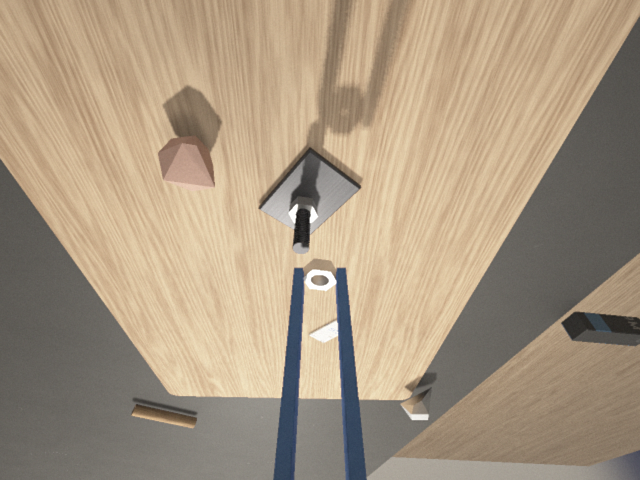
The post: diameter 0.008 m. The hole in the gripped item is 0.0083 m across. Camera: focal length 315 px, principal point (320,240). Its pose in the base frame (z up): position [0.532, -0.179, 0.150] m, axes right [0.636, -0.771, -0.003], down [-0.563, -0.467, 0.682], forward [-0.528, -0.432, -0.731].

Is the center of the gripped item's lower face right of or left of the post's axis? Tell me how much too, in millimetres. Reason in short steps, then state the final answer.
Leading end at (320,268), post at (300,248)
Gap along the axis ≈ 7.6 mm
Pushed straight on, it lands at (320,256)
Its miss has a component of 20.0 px right
Scale that way ≈ 2.18 px/mm
Offset = 20.0 / 2.18 = 9.2 mm
=> right, 9.2 mm

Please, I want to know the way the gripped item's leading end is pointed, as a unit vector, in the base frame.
[0.05, -0.03, -1.00]

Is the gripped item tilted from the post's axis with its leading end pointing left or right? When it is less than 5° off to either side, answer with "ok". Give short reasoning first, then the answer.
Leading end at (320,268)
10 mm back along its center line: (319,286)
If it were straight, that would be at (320,286)
The difference has a component of 1.3 px left
At about 2.36 px/mm, that's 1.3 / 2.36 = 0.6 mm
Its tail end leans asin(0.6 / 10) = 3° that way, so its leading end points right
=> ok

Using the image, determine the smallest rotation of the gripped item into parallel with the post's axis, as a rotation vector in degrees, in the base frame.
[2, 3, 0]

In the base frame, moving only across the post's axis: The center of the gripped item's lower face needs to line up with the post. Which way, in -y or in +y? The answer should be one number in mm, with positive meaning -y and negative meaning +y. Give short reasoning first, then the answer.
Move right ≈ -9.2 mm, along [0.60, -0.80, 0.00]
Move away from the camera ≈ -4.5 mm, along [-0.80, -0.60, 0.00]
y: -9.2 × -0.8 + -4.5 × -0.6 = 10.1 mm
=> -10.1

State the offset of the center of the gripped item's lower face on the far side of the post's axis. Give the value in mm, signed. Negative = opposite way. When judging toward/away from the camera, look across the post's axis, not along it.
4.5

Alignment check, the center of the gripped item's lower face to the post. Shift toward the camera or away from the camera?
toward

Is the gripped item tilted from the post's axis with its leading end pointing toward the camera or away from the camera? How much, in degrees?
toward, 1°

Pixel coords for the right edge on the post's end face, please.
(309,248)

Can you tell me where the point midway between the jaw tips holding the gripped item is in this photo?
(320,278)

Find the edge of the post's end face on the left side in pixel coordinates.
(292,248)

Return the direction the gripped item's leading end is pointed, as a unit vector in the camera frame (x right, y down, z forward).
[0.06, -0.70, 0.72]
